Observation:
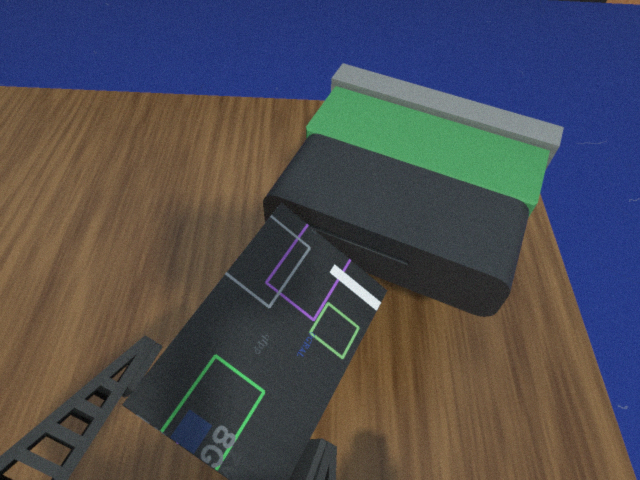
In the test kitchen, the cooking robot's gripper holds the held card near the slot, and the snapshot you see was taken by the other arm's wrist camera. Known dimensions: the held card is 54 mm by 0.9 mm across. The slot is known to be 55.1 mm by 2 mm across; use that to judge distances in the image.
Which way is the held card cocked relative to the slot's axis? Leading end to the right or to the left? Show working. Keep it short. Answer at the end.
Leading end at (335, 247)
50 mm back along its center line: (266, 355)
If it were straight, that would be at (274, 359)
The difference has a component of 9.7 px to the left
At about 3.05 px/mm, that's 9.7 / 3.05 = 3.2 mm
Its back end leans asin(3.2 / 50) = 4° that way, so its leading end points to the right
=> Right
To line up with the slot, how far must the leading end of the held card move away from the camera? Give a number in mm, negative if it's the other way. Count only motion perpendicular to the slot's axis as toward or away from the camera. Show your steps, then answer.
Leading end at (335, 247), slot at (340, 237)
Gap along the axis ≈ 5.4 mm
Pushed straight in, it lands at (340, 237)
Its miss has a component of 0.2 px further from the camera
Scale that way ≈ 1.46 px/mm
Offset = 0.2 / 1.46 = 0.1 mm
=> -0.1
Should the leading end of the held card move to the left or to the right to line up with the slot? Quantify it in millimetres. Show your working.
Leading end at (335, 247), slot at (340, 237)
Gap along the axis ≈ 5.4 mm
Pushed straight in, it lands at (340, 237)
Its miss has a component of 0.0 px to the left
Scale that way ≈ 2.55 px/mm
Offset = 0.0 / 2.55 = 0.0 mm
=> 0.0 mm
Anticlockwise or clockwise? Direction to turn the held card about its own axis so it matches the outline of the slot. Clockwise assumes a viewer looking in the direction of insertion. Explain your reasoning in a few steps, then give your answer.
Across its leading end, its midline runs from (283, 205) to (384, 288)
Matched to the slot, that would run from (278, 221) to (396, 275)
So it's rolled about 28° clockwise
=> Anticlockwise
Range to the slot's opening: 18.4 cm
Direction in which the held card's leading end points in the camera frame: [0.47, -0.70, 0.54]
